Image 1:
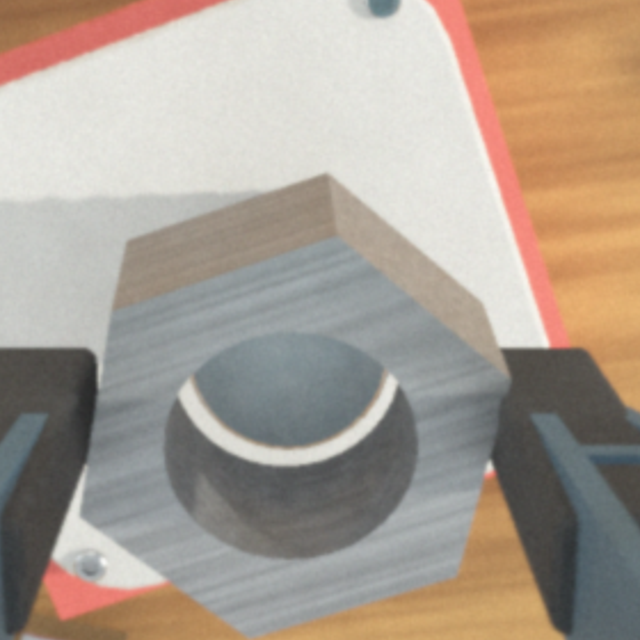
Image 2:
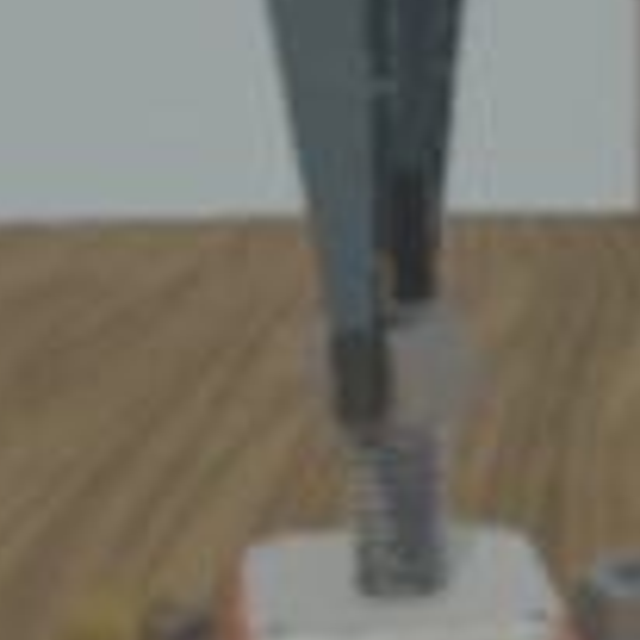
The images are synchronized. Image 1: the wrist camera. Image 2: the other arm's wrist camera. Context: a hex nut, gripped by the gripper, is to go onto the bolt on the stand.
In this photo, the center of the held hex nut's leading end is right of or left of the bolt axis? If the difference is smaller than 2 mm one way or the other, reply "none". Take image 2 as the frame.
none
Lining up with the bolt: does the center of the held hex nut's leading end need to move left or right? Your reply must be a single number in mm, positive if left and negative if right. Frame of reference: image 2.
+0.1
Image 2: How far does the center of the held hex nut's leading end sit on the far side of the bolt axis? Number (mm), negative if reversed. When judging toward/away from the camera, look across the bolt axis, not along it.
+0.1
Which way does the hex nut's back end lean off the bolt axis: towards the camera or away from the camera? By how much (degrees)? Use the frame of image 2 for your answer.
Away, 0.7°
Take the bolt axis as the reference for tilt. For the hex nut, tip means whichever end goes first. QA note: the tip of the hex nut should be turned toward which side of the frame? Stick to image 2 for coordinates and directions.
Left
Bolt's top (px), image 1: (288, 354)
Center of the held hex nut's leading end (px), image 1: (286, 364)
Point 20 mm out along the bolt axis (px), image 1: (288, 421)
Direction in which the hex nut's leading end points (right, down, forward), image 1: [-0.01, -0.42, 0.91]
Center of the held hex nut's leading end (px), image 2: (397, 407)
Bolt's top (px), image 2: (397, 424)
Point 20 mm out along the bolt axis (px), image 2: (394, 324)
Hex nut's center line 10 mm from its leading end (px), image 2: (389, 357)
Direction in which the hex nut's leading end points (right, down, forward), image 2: [0.17, 0.96, 0.20]
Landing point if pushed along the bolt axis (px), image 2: (397, 424)
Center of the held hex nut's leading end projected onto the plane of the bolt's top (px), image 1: (286, 354)
